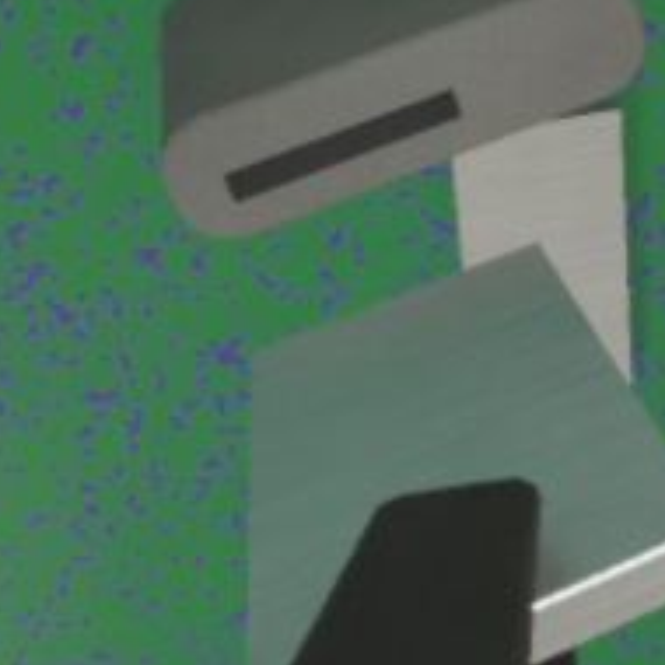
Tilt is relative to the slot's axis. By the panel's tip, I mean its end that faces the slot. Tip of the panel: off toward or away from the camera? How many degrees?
Away, 12°
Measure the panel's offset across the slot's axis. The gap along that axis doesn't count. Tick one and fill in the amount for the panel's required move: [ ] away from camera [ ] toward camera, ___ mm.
Away from camera, 1 mm
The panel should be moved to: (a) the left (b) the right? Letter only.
a
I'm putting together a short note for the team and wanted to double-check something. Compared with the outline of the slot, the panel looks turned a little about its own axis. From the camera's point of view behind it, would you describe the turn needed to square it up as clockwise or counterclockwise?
Counterclockwise
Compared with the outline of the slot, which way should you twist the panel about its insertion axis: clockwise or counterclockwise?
Twist it counterclockwise.
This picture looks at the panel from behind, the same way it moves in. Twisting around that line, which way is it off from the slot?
Clockwise.
